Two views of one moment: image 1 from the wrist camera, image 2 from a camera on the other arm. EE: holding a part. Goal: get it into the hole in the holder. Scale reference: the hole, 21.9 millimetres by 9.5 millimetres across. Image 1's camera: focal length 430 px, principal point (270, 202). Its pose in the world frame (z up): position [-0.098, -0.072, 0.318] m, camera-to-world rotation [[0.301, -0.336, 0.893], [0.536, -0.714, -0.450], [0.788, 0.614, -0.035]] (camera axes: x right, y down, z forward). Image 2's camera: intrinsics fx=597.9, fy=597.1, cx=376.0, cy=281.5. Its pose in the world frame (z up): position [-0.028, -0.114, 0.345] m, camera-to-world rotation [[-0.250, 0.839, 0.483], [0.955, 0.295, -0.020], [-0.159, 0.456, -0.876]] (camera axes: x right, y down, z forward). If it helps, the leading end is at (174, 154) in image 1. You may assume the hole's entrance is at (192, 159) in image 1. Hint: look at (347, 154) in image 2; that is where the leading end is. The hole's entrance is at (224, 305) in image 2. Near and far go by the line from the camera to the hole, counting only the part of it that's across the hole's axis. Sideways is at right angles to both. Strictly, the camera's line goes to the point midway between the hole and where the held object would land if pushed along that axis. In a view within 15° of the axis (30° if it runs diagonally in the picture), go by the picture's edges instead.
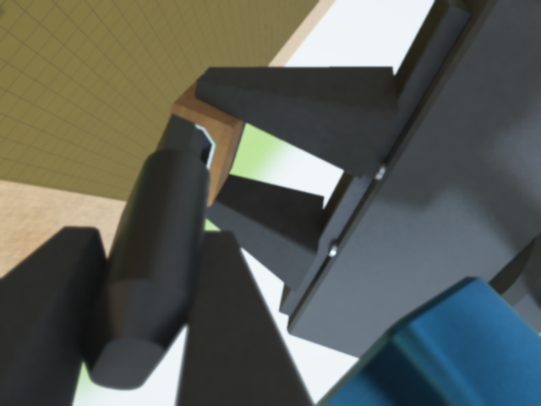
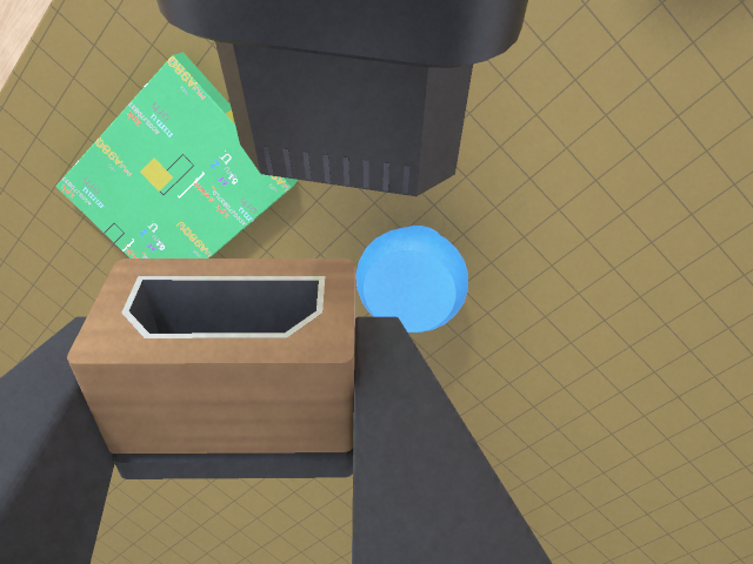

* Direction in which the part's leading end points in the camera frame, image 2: [-0.01, 0.56, 0.83]
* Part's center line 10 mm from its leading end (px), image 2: (343, 66)
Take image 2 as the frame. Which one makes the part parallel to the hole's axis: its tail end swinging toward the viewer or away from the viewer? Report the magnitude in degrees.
15.8 deg away
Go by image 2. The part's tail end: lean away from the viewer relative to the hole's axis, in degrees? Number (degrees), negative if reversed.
-15.8
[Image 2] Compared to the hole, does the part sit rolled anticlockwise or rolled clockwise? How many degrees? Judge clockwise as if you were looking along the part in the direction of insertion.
11.6 deg clockwise
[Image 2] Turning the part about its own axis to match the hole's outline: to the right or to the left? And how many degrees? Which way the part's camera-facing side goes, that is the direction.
11.6 deg right
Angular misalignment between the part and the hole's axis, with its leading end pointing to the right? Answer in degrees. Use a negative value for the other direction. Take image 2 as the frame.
3.4
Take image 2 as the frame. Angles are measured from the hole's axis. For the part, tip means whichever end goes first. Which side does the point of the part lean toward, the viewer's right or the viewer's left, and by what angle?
The viewer's right, 3.4°
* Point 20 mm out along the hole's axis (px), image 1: (163, 198)
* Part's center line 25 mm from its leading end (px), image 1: (156, 231)
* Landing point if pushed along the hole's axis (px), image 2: (349, 308)
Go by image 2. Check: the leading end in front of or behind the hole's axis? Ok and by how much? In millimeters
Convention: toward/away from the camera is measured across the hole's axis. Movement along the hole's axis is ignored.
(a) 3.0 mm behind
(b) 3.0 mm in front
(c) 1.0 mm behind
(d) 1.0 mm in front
b
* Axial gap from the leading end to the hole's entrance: 20.3 mm
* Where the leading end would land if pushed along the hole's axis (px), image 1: (204, 117)
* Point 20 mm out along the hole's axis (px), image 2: (194, 153)
